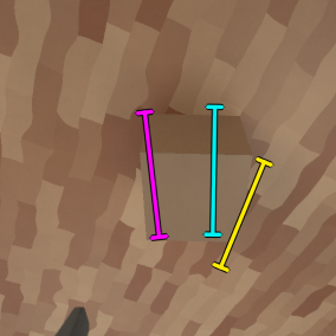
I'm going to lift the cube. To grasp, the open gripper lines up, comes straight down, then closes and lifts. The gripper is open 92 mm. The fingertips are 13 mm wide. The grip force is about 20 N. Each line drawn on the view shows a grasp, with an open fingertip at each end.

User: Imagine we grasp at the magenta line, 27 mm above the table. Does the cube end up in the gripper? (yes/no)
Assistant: yes
